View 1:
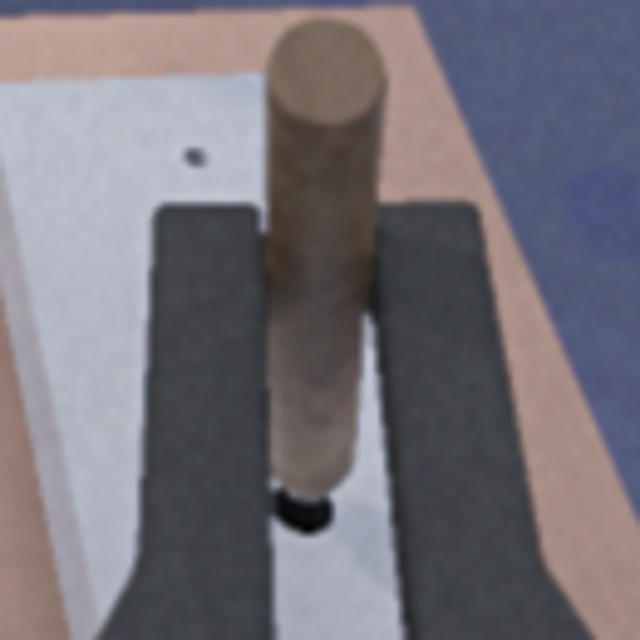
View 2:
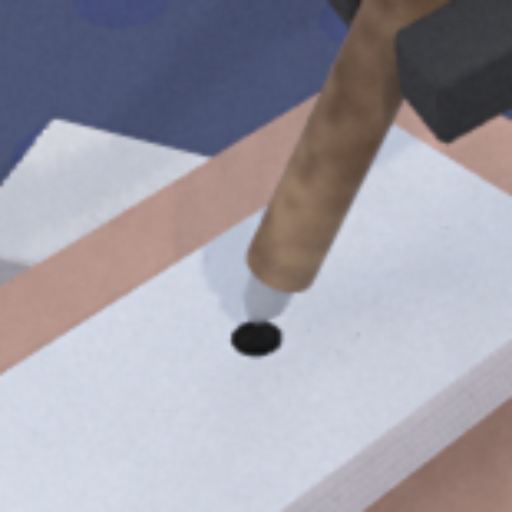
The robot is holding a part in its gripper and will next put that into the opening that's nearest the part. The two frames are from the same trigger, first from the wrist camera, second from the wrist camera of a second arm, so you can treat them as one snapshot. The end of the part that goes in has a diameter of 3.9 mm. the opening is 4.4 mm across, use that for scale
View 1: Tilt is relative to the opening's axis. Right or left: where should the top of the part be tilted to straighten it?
right

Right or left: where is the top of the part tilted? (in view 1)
left

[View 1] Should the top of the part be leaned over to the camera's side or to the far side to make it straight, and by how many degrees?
To the far side, 21 degrees.
